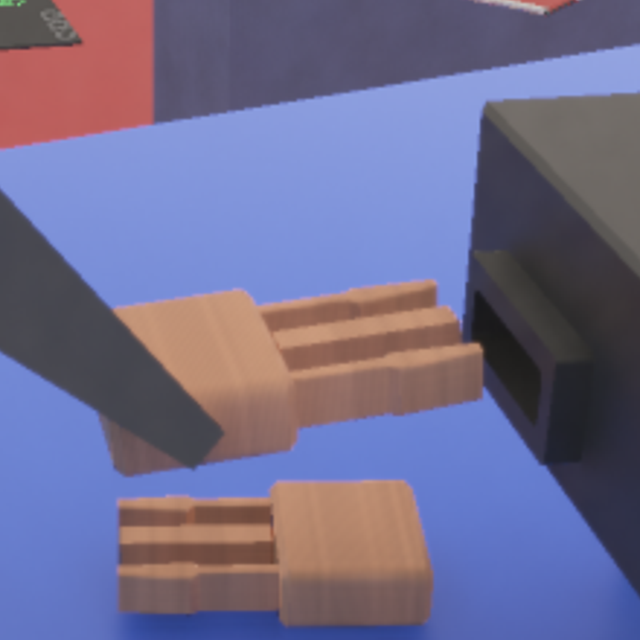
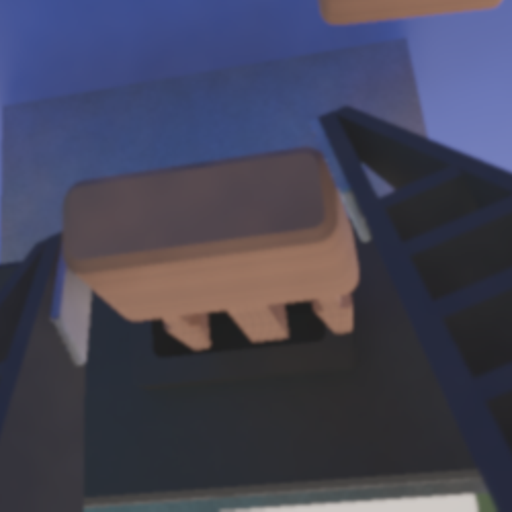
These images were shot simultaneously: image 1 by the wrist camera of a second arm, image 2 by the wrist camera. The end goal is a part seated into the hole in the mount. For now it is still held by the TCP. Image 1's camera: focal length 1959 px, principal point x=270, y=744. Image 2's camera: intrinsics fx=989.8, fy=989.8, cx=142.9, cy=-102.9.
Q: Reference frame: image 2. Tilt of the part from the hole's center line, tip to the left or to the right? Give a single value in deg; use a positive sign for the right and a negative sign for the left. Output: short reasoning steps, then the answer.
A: Tip at x=268, y=314
30 mm back along its center line: x=215, y=240
If it were straight, that would be at x=210, y=269
The difference has a component of 6.1 px to the right
At about 9.91 px/mm, that's 6.1 / 9.91 = 0.6 mm
Its tail end leans asin(0.6 / 30) = 1° that way, so its tip points to the left
Answer: -1
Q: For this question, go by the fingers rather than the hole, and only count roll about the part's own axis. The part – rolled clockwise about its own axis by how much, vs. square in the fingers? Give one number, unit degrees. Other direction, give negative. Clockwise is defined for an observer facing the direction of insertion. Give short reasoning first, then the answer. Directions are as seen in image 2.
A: Across its tip, its midline runs from x=190, y=324 to x=348, y=305
Square in the fingers, that would run from x=194, y=345 to x=342, y=284
So it's rolled about 15° clockwise
Answer: 15
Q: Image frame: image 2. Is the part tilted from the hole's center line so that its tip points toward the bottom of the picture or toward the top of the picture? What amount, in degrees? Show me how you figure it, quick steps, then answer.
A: Tip at x=268, y=314
30 mm back along its center line: x=215, y=240
If it were straight, that would be at x=210, y=269
The difference has a component of 29.9 px toward the top of the picture
At about 10.61 px/mm, that's 29.9 / 10.61 = 2.8 mm
Its tail end leans asin(2.8 / 30) = 5° that way, so its tip points toward the bottom of the picture
Answer: 5° down
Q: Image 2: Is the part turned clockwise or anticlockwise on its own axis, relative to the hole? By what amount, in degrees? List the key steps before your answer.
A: Across its tip, its midline runs from x=190, y=324 to x=348, y=305
Matched to the hole, that would run from x=190, y=323 to x=348, y=306
So it's rolled about 1° anticlockwise
Answer: 1° anticlockwise
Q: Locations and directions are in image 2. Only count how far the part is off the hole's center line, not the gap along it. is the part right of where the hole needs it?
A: yes
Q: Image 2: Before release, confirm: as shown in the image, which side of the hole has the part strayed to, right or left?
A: Right
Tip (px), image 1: x=457, y=337
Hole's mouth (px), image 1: x=504, y=355
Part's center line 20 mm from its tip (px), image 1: x=278, y=365
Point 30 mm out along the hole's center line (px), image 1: x=233, y=377
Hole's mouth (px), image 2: x=235, y=322
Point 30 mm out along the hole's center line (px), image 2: x=172, y=280
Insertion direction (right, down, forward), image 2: [0.29, 0.49, 0.82]
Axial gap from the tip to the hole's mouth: 3.8 mm
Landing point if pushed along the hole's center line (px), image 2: x=274, y=319
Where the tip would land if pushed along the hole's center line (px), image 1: x=490, y=335
